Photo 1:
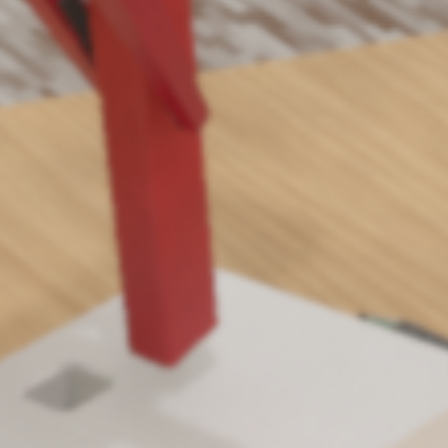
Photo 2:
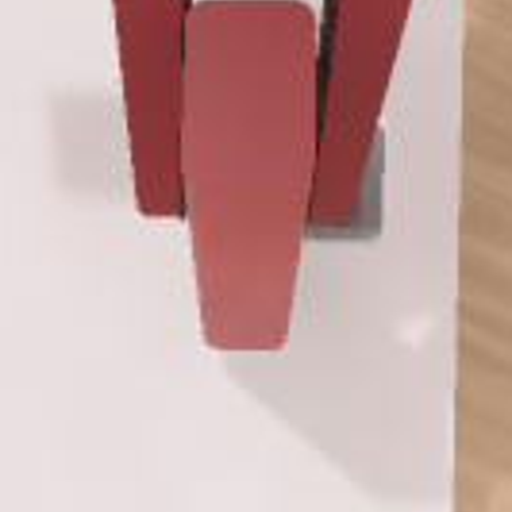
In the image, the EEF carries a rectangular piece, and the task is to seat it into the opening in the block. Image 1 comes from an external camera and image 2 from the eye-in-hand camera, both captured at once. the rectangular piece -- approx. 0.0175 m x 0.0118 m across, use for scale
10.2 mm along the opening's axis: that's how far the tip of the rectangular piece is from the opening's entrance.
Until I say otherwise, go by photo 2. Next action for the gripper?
Tilt the rectangular piece's tail end 17° down in the image, pivoting on its tip. Move the rectangular piece 14.2 mm right and 14.9 mm up in the image. Then slide it straight in.
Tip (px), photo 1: (173, 335)
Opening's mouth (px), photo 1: (68, 386)
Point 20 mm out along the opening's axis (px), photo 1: (73, 294)
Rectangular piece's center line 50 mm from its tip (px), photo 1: (152, 132)
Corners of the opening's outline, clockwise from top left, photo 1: (16, 392), (71, 361), (119, 380), (65, 411)
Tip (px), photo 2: (246, 288)
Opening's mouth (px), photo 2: (342, 179)
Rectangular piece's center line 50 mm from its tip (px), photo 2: (247, 201)
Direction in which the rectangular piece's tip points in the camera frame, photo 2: [0.08, 0.24, 0.97]
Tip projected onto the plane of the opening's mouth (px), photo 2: (243, 281)
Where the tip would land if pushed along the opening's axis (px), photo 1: (170, 382)
